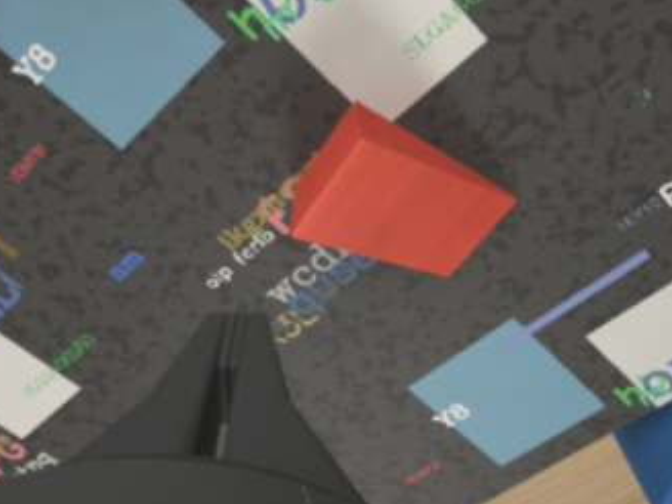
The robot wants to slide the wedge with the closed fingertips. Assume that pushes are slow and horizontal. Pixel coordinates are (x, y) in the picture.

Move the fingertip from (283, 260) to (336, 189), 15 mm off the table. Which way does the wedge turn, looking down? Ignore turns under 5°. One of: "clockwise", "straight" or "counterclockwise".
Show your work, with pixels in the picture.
In the picture, it goes mostly up.
The center of mass is at (385, 193). Projected to the push's height, it's at (386, 197).
The push's line passes left of the center of mass.
Pushing up, left of the center of mass, turns it clockwise.
Answer: clockwise
